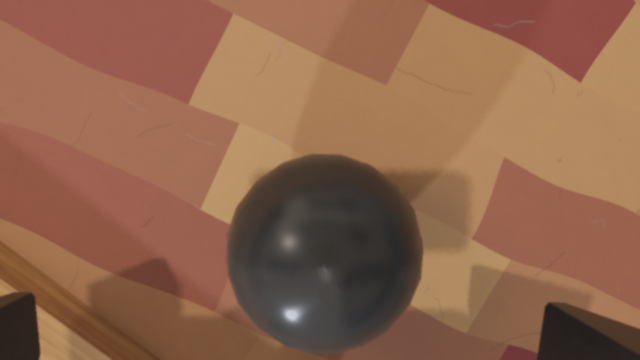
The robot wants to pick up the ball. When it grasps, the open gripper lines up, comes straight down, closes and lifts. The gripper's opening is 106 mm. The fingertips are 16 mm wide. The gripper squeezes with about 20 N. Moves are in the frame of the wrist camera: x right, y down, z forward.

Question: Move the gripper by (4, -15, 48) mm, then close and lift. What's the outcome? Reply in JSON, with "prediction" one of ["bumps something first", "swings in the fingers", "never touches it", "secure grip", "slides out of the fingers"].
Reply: {"prediction": "secure grip"}
